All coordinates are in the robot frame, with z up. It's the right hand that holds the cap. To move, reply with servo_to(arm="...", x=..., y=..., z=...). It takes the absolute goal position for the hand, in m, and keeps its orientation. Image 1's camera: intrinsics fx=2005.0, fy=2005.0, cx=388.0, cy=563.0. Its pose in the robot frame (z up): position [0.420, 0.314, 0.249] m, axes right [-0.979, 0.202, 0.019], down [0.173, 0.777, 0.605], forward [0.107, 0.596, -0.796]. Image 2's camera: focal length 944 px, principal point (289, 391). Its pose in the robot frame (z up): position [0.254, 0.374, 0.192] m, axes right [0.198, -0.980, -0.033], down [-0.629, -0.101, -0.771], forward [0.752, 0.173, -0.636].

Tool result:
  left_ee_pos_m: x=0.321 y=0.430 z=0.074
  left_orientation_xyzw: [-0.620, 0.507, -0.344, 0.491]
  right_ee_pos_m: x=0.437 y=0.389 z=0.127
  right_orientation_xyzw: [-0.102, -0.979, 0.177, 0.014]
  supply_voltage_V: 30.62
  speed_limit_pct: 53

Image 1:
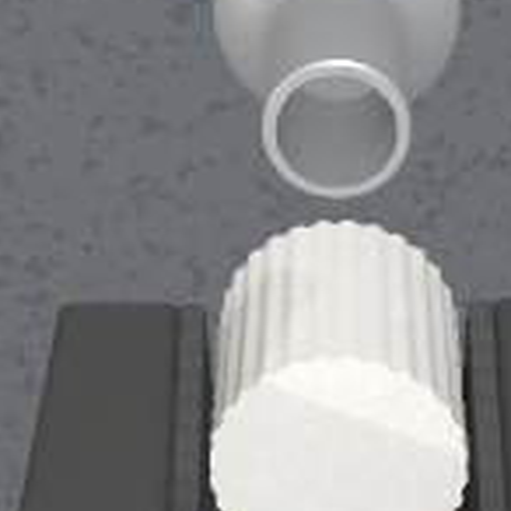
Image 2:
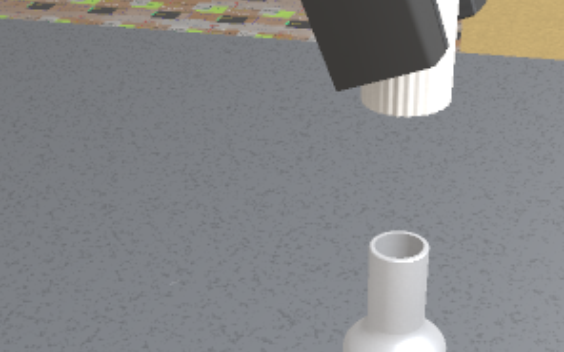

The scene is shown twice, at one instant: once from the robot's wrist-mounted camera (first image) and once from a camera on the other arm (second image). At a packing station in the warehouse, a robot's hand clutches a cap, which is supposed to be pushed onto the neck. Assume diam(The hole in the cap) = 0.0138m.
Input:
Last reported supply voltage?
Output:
30.62 V
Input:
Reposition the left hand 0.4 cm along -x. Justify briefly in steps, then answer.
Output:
Now at x=0.321 y=0.430 z=0.074
Move by x=-0.004 y=0.000 z=0.000
x: 0.321 - 0.004 = 0.317
y: 0.430 + 0.000 = 0.430
z: 0.074 + 0.000 = 0.074
Answer: servo_to(arm="left", x=0.317, y=0.430, z=0.074)
